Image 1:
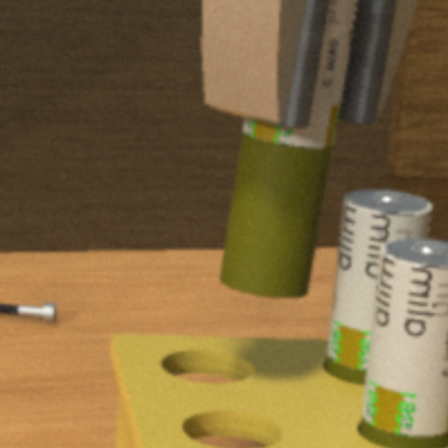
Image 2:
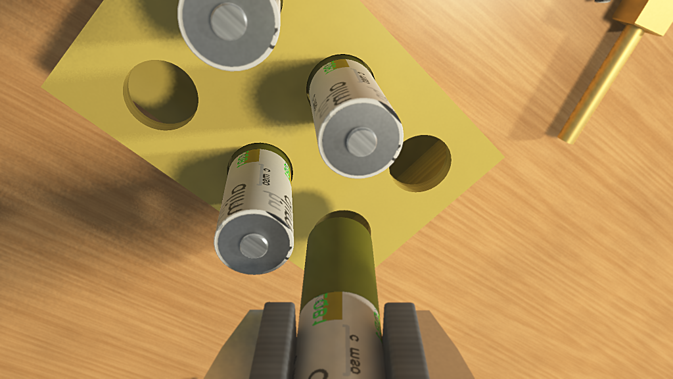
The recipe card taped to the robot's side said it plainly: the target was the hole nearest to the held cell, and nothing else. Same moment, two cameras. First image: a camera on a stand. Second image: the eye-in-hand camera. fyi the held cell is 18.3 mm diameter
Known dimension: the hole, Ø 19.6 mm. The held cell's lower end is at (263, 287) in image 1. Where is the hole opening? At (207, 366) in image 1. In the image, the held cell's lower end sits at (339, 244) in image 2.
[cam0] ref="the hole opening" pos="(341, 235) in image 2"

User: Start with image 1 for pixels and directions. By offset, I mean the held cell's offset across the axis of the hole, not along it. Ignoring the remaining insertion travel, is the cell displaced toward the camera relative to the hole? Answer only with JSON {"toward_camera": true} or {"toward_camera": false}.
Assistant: {"toward_camera": true}
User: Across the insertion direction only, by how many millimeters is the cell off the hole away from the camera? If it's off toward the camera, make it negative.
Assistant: -3.6 mm
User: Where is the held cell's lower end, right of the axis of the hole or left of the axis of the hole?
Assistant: right
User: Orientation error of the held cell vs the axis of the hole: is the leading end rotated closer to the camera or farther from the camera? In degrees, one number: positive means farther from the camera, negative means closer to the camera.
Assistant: -4.9
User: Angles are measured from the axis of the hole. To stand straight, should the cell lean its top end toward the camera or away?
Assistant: toward
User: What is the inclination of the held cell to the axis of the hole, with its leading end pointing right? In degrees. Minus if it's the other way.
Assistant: -4.2
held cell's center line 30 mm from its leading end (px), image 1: (287, 142)
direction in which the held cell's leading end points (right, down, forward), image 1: [-0.16, 0.95, 0.27]
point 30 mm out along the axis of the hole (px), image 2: (354, 297)
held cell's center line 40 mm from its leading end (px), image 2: (339, 354)
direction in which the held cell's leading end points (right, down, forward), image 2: [0.01, -0.47, 0.88]
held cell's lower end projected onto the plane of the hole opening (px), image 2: (333, 208)
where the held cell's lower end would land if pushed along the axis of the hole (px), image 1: (255, 376)
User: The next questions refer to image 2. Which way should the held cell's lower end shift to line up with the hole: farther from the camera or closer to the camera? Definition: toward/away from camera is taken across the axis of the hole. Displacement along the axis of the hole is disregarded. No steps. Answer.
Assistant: farther
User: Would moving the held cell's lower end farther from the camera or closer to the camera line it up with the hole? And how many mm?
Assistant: farther, 10.7 mm
